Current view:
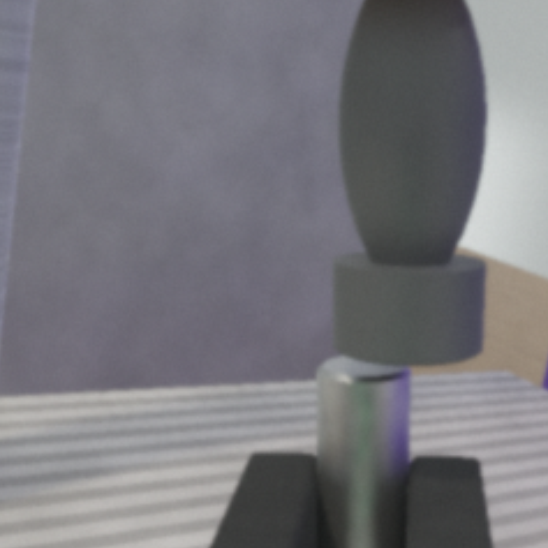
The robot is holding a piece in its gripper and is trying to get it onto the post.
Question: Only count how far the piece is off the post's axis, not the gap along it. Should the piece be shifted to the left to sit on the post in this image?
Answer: Yes

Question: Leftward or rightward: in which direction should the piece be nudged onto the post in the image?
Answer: Leftward

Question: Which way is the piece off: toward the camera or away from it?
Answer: Toward the camera, 3.8 mm.

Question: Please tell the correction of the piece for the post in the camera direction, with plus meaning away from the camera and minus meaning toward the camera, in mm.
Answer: +3.8 mm

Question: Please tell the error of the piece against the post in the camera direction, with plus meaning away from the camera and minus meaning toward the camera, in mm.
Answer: -3.8 mm
